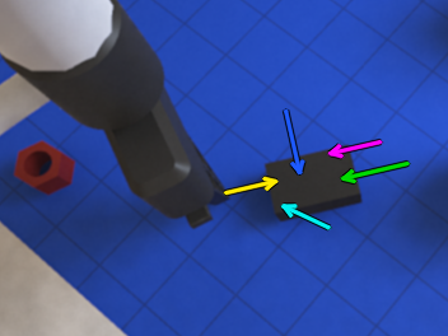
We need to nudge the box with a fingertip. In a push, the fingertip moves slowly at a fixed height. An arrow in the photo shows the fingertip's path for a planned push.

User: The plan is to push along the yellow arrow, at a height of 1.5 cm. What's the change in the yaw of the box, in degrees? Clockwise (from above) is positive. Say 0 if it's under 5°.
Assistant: 0
